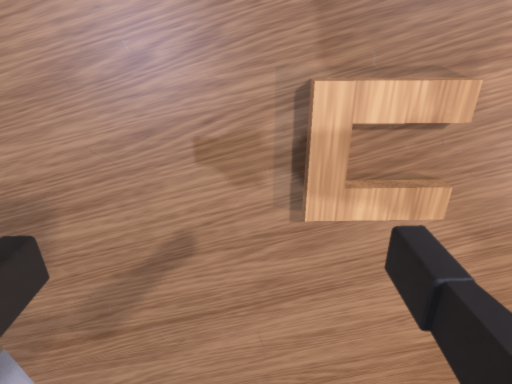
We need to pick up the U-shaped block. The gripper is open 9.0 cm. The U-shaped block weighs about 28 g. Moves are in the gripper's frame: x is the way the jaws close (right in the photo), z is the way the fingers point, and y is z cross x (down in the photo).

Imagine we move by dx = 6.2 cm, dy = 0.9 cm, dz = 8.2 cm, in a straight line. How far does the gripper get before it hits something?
All the way
